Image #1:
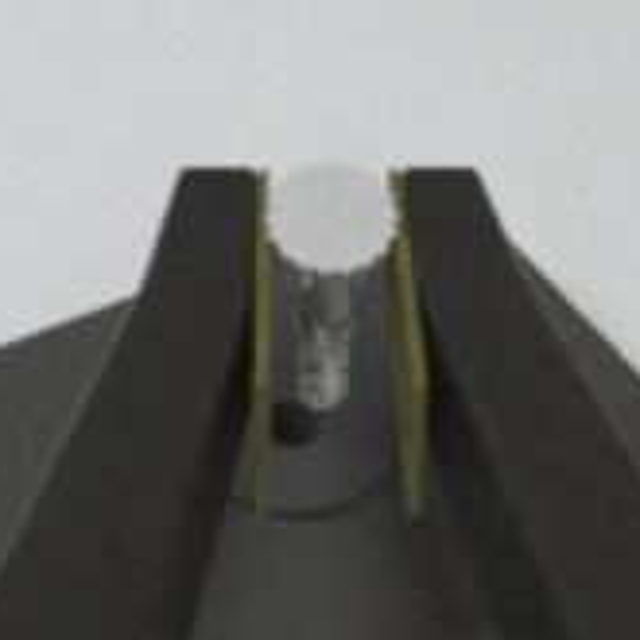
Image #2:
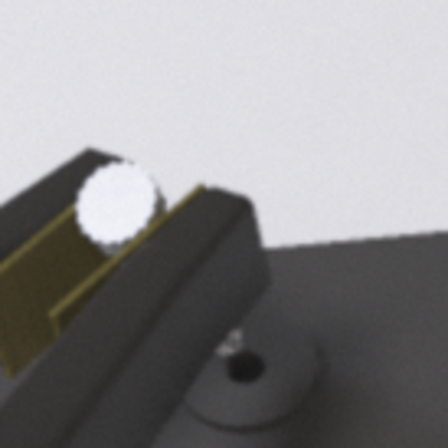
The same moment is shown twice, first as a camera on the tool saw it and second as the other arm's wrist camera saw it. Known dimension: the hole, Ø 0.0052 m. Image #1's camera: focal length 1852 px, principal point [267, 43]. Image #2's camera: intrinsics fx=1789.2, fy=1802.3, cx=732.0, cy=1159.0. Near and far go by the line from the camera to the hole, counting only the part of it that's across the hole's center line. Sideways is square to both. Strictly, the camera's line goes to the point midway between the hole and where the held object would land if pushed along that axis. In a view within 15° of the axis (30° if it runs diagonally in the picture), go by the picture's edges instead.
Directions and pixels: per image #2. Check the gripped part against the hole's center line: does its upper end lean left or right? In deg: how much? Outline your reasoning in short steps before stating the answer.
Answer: Bottom at [229, 340]
20 mm back along its center line: [147, 240]
If it were straight, that would be at [183, 211]
The difference has a component of 43.5 px left
At about 8.81 px/mm, that's 43.5 / 8.81 = 4.9 mm
Its upper end leans asin(4.9 / 20) = 14° that way, so its bottom points right
Answer: Left, 14°

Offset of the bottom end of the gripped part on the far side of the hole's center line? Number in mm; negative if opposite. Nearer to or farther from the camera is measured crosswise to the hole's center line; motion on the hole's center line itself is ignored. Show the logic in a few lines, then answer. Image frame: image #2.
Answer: Image #2: bottom at [229, 340], hole at [245, 366]
Image #1: bottom at [322, 386], hole at [290, 422]
Let g be the gap along the axis, d the offset away from image #2's camera, and s the offset to the right in image #2
s ≈ -0.9 mm
In image #2 it looks 3.2 mm out along the axis: 0.68 g + 0.73 d = 3.2
In image #1 it looks 2.1 mm across the axis (right is positive): -0.81 d + 0.58 s = 2.1
Solving: g = 8.2 mm, d = -3.2 mm
Answer: -3.2

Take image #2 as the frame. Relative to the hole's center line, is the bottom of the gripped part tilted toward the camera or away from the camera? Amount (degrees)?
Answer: Away, 5°
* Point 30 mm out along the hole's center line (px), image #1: [335, 171]
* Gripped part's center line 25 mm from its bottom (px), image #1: [330, 229]
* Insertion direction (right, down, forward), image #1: [-0.11, 0.78, 0.62]
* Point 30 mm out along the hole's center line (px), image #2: [179, 176]
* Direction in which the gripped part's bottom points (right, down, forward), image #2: [0.19, 0.12, 0.97]
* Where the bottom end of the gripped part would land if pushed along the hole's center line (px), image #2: [245, 387]
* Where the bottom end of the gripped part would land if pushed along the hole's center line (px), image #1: [310, 449]
